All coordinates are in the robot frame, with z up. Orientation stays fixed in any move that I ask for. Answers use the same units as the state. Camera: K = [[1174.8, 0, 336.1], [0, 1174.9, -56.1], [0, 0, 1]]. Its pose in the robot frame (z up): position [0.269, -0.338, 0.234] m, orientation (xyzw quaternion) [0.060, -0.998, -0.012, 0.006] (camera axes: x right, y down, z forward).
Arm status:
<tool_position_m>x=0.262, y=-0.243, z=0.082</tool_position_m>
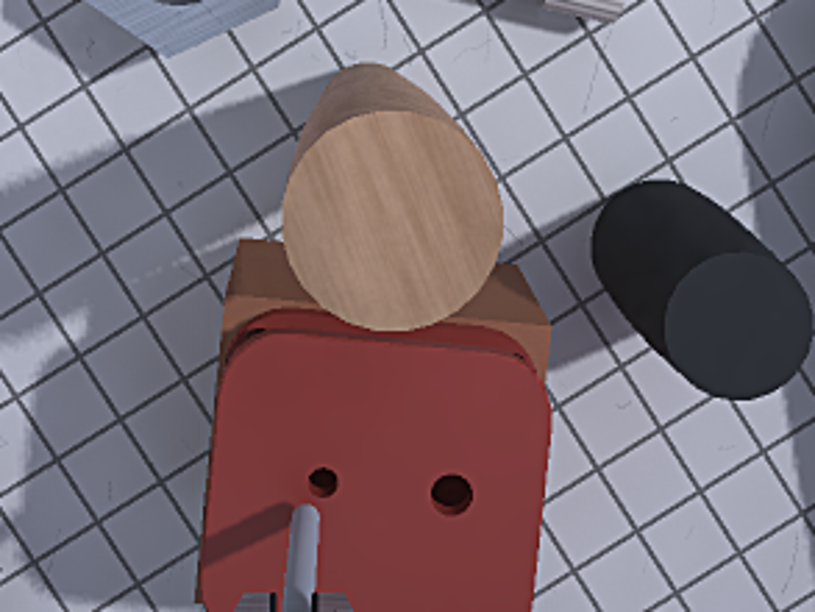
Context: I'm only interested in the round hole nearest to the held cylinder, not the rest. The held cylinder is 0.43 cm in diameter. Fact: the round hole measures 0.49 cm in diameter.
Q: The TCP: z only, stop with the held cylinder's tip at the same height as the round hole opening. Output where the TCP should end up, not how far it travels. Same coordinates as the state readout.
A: x=0.262, y=-0.243, z=0.078
